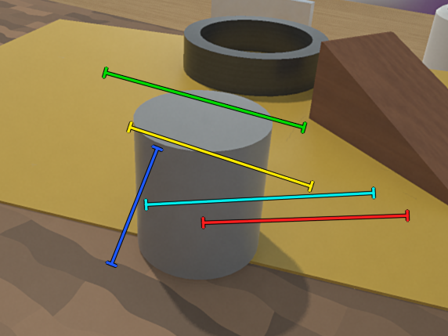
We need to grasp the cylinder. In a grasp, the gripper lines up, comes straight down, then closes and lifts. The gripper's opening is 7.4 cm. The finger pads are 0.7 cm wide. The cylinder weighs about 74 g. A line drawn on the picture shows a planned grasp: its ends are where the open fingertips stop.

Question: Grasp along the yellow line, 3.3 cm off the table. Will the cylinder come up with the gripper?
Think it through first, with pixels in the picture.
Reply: Open fingertips: (129, 127) and (311, 186)
Way in: clear.
The fingers overlap it by 1.7 cm from their tips.
Width at the pads: 4.4 cm
Once gripped, the pads press on it about 5° from head-on.
Weight: about 74 g
Center of mass: (200, 181), 0.7 cm horizontally from the middle of where it's gripped
The pads can hold that.
Answer: Yes
